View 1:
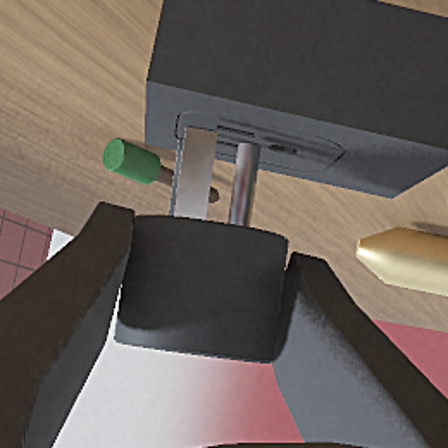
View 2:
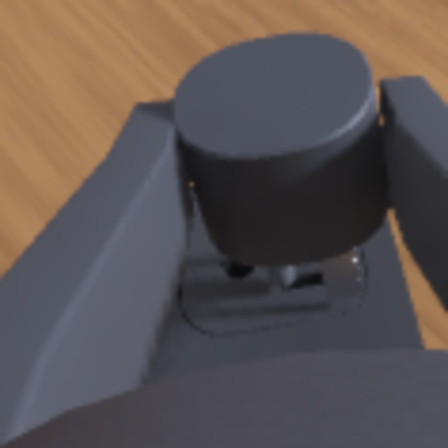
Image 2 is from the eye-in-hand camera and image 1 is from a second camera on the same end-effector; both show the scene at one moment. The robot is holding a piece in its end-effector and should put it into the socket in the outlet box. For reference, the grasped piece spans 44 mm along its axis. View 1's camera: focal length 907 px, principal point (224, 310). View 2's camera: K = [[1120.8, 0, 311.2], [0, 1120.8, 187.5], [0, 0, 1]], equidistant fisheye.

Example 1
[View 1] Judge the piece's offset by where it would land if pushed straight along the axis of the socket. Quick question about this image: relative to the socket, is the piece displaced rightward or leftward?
It's displaced leftward.
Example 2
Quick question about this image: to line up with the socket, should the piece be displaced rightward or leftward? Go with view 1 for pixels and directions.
It should be displaced rightward.
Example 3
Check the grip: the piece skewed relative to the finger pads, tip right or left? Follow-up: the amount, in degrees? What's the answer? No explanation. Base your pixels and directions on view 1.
left, 6 deg
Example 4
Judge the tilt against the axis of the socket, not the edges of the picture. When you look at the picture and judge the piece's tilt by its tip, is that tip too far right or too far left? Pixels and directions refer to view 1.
The tip is too far left.
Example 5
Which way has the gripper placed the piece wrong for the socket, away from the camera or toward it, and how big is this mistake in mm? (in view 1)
Toward the camera, 7.8 mm.
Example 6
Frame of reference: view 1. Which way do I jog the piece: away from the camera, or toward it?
away
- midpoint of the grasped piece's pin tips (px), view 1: (222, 138)
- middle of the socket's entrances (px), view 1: (256, 143)
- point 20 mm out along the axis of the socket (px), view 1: (238, 234)
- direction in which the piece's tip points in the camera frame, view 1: [0.14, -0.99, 0.03]
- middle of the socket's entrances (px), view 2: (268, 260)
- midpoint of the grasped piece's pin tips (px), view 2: (314, 273)
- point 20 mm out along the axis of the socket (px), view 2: (255, 186)
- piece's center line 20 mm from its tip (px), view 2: (296, 197)
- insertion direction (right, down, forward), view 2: [0.09, 0.70, 0.71]
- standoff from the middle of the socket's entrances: 2.4 mm
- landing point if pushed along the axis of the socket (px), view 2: (315, 282)
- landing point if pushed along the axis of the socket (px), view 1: (224, 127)
